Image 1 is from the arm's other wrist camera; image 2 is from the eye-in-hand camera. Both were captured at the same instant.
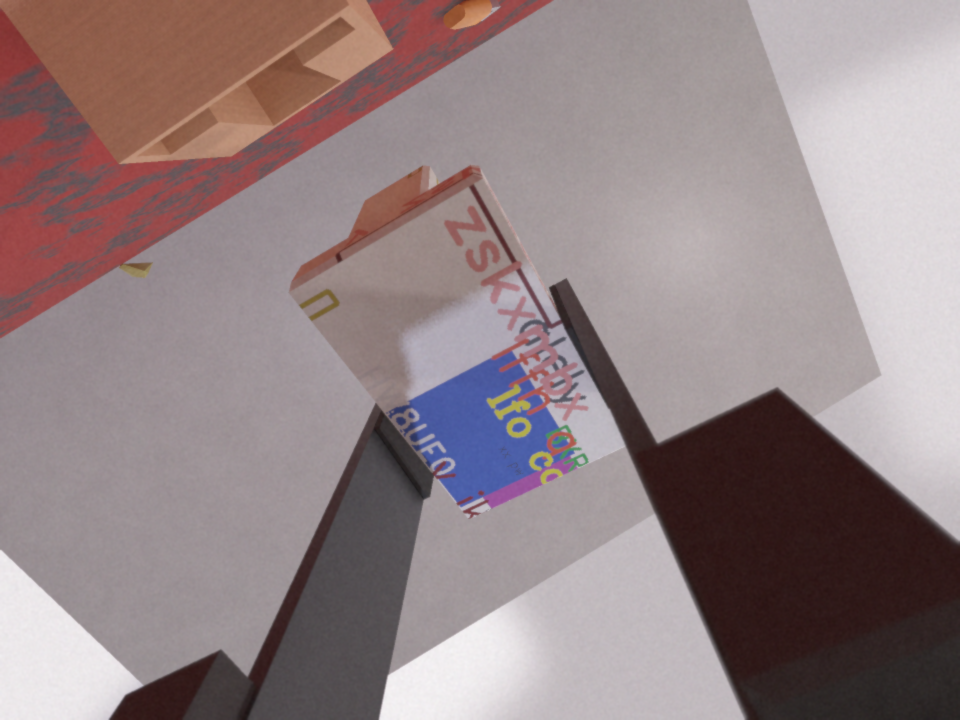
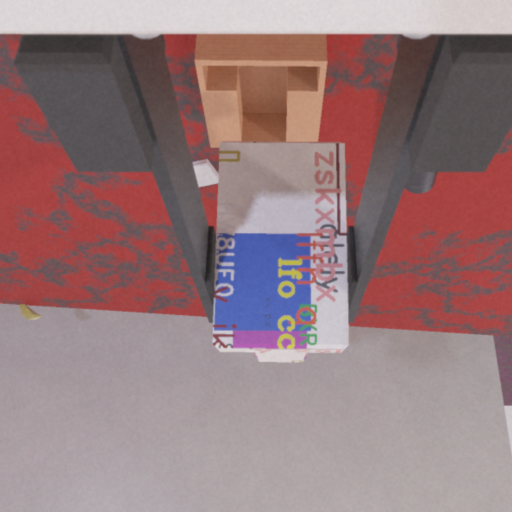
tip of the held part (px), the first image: (387, 203)
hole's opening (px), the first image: (277, 97)
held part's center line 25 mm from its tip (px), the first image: (448, 297)
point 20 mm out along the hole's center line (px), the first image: (335, 189)
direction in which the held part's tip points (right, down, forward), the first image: [-0.49, -0.75, -0.45]
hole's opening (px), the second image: (262, 109)
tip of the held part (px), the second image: (282, 169)
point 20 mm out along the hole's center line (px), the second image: (261, 151)
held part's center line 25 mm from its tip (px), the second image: (281, 232)
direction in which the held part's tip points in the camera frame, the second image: [0.01, -0.98, 0.21]
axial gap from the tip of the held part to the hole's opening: 28 mm
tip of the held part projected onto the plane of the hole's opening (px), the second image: (282, 110)
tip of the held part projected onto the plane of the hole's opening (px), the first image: (310, 76)

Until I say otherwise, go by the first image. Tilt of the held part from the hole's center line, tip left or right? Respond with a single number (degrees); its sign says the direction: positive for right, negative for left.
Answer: -2

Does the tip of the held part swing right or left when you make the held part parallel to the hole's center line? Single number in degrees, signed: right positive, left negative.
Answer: 2

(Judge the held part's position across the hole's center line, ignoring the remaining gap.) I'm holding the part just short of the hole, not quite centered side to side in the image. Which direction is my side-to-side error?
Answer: Rightward.

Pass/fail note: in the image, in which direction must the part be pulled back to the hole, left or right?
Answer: Left

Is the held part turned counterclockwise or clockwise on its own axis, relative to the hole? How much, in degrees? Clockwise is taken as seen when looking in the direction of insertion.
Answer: 1 degree counterclockwise

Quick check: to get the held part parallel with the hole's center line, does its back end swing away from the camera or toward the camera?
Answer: toward
